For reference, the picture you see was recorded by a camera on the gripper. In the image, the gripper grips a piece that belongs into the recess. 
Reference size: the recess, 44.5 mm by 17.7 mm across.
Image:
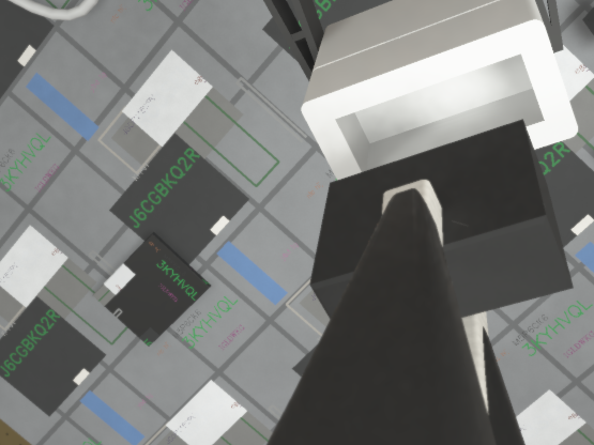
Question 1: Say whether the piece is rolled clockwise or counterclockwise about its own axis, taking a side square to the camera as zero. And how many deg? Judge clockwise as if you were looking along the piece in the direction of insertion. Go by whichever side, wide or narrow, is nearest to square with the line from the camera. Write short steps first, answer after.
Across its leading end, its midline runs from [348, 209] to [531, 151]
Square to the camera, that would run from [340, 183] to [535, 178]
So it's rolled about 19° counterclockwise
=> 19° counterclockwise

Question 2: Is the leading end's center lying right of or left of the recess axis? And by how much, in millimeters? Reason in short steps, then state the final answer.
Leading end at [437, 181], recess at [438, 119]
Gap along the axis ≈ 15.3 mm
Pushed straight in, it lands at [436, 145]
Its miss has a component of 3.6 px left
Scale that way ≈ 4.34 px/mm
Offset = 3.6 / 4.34 = 0.8 mm
=> 0.8 mm left

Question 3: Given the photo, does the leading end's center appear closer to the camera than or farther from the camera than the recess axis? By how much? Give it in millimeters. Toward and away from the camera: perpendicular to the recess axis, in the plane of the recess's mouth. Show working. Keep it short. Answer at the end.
Leading end at [437, 181], recess at [438, 119]
Gap along the axis ≈ 15.3 mm
Pushed straight in, it lands at [436, 145]
Its miss has a component of 25.5 px farther from the camera
Scale that way ≈ 3.76 px/mm
Offset = 25.5 / 3.76 = 6.8 mm
=> 6.8 mm farther
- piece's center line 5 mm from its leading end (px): [437, 193]
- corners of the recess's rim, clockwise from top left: [335, 119], [521, 53], [544, 120], [365, 179]
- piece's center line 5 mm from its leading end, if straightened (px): [437, 193]
